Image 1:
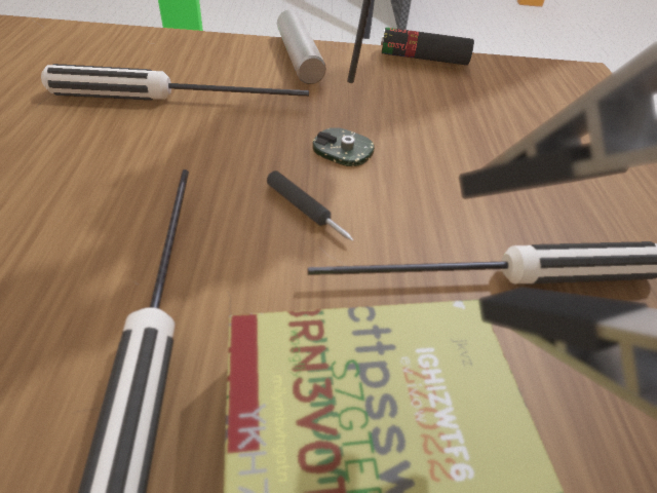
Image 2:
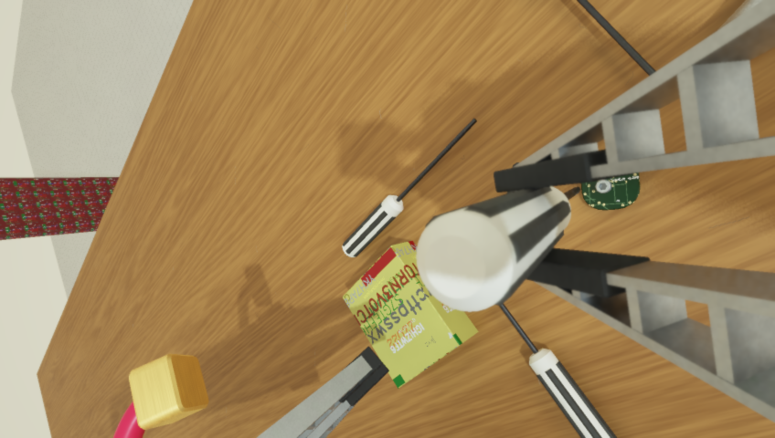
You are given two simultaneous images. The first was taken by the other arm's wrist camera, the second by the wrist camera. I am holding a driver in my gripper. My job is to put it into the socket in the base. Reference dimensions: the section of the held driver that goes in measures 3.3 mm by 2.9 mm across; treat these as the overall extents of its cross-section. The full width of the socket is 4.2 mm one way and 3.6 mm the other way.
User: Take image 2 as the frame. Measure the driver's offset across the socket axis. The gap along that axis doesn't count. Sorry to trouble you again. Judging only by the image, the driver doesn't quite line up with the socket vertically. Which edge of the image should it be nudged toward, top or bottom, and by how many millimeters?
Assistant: Top, 0.8 mm
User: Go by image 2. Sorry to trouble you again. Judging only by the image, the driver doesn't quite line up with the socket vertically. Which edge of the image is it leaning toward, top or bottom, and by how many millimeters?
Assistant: Bottom, 0.8 mm
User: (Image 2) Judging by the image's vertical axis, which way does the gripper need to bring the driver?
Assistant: Up
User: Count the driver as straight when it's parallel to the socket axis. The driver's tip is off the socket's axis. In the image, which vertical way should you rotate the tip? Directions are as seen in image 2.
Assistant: Down
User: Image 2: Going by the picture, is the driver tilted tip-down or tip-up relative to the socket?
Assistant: tip-up
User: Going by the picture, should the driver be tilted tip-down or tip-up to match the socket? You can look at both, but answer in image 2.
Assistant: tip-down
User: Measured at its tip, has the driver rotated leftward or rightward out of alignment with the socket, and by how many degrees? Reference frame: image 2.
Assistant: Leftward, 6°
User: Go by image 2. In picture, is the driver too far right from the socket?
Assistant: No
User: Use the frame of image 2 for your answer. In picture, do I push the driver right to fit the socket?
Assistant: Yes
